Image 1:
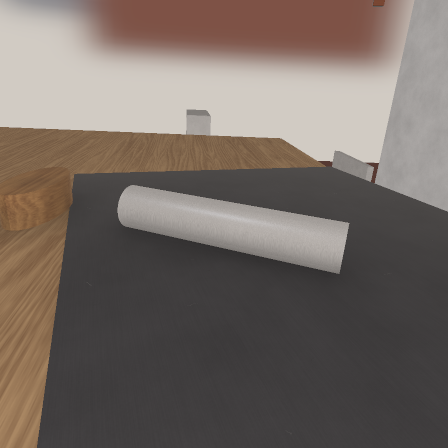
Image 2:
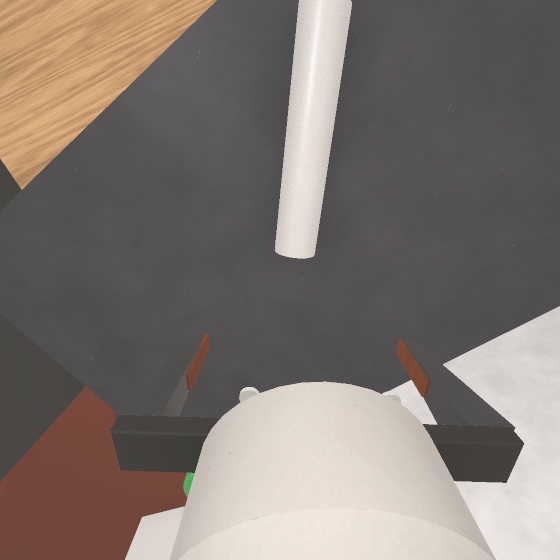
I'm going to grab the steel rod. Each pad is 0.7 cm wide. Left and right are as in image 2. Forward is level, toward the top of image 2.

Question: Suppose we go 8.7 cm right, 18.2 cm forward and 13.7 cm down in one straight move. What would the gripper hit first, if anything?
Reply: Nothing
